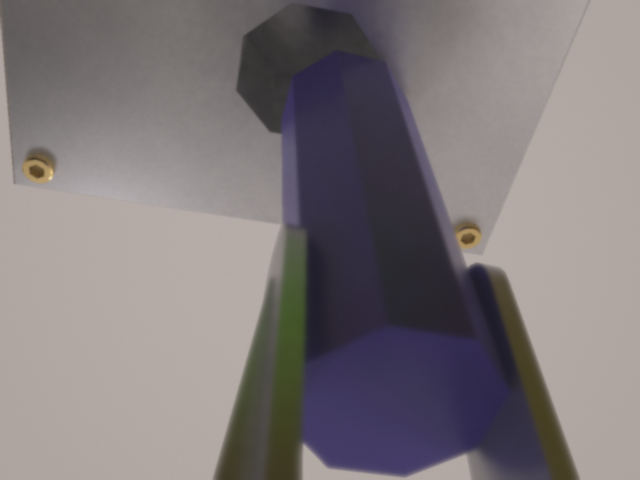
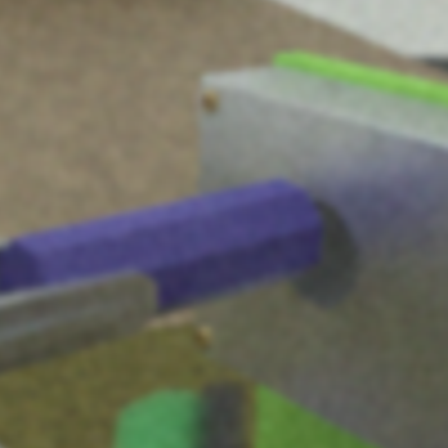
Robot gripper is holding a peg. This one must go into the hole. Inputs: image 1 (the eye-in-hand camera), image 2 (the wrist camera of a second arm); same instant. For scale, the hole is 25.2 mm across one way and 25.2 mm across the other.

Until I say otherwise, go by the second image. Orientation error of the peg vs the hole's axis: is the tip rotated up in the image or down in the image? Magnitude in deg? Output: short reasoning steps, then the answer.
Tip at [290, 226]
30 mm back along its center line: [187, 253]
If it were straight, that would be at [190, 252]
The difference has a component of 0.6 px down in the image
At about 4.56 px/mm, that's 0.6 / 4.56 = 0.1 mm
Its rear end leans asin(0.1 / 30) = 0° that way
=> 0°

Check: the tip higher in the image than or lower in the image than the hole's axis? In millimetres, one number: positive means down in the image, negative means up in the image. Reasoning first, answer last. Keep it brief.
Tip at [290, 226], hole at [317, 253]
Gap along the axis ≈ 1.8 mm
Pushed straight in, it lands at [295, 225]
Its miss has a component of 32.7 px up in the image
Scale that way ≈ 4.27 px/mm
Offset = 32.7 / 4.27 = 7.7 mm
=> -7.7

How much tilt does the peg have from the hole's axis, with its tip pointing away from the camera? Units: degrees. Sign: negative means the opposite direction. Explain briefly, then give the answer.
Tip at [290, 226]
30 mm back along its center line: [187, 253]
If it were straight, that would be at [190, 252]
The difference has a component of 3.7 px away from the camera
At about 2.7 px/mm, that's 3.7 / 2.7 = 1.4 mm
Its rear end leans asin(1.4 / 30) = 3° that way, so its tip points toward the camera
=> -3

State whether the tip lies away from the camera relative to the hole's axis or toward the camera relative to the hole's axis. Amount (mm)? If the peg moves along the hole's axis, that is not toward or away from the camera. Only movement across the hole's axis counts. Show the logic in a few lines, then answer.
The second image: tip at [290, 226], hole at [317, 253]
The first image: tip at [344, 111], hole at [308, 76]
Let g be the gap along the axis, d the offset away from the second image's camera, and s the offset downward in the second image
s ≈ -7.7 mm
In the second image it looks 4.4 mm out along the axis: 0.74 g + 0.67 d + 0.01 s = 4.4
In the first image it looks 6.8 mm across the axis (right is positive): 0.96 d - 0.28 s = 6.8
Solving: g = 1.7 mm, d = 4.8 mm
=> Away, 4.8 mm
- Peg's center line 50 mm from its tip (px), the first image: [375, 283]
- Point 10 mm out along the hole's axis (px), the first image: [308, 100]
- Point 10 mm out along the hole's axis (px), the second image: [285, 262]
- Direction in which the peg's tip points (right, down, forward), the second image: [0.78, -0.17, 0.61]
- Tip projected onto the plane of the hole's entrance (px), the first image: [344, 106]
